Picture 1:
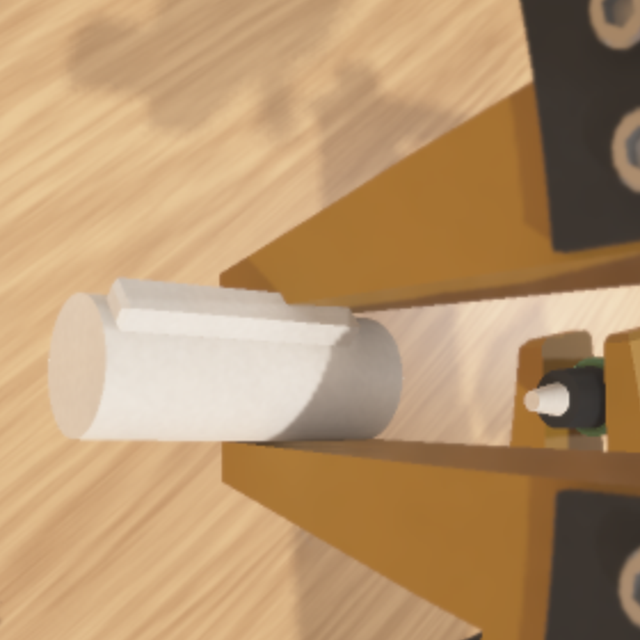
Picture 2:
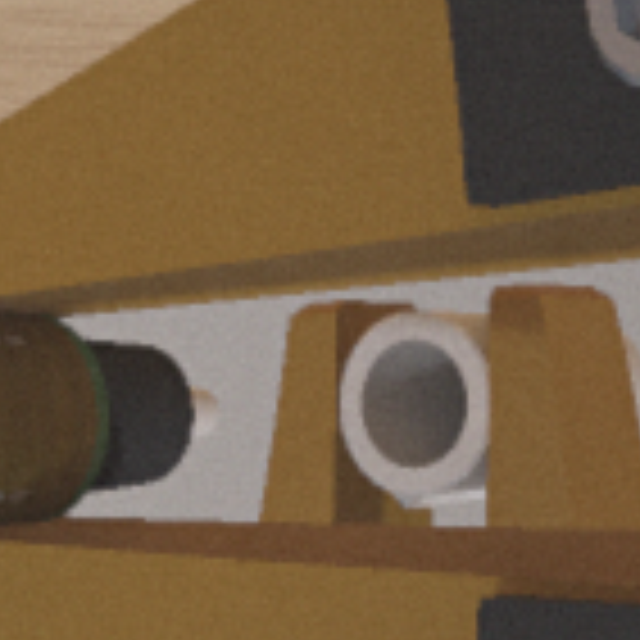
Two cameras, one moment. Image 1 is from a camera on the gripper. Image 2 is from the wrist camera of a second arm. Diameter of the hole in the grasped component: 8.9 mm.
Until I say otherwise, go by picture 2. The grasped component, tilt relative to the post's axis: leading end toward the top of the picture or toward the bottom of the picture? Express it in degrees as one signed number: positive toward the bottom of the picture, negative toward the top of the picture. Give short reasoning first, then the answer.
Leading end at [413, 403]
10 mm back along its center line: [472, 401]
If it were straight, that would be at [478, 401]
The difference has a component of 0.1 px toward the top of the picture
At about 13.87 px/mm, that's 0.1 / 13.87 = 0.0 mm
Its tail end leans asin(0.0 / 10) = 0° that way
Final answer: 0

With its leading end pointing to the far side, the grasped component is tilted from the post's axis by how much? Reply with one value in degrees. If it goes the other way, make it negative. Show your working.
Leading end at [413, 403]
10 mm back along its center line: [472, 401]
If it were straight, that would be at [478, 401]
The difference has a component of 5.5 px to the far side
At about 11.28 px/mm, that's 5.5 / 11.28 = 0.5 mm
Its tail end leans asin(0.5 / 10) = 3° that way, so its leading end points to the near side
Final answer: -3
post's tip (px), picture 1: [532, 400]
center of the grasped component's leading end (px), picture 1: [363, 379]
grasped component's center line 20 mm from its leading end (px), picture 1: [203, 372]
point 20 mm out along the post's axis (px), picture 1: [425, 406]
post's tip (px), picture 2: [202, 412]
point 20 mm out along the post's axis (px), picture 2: [381, 405]
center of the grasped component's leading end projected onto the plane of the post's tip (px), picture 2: [160, 413]
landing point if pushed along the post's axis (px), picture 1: [531, 375]
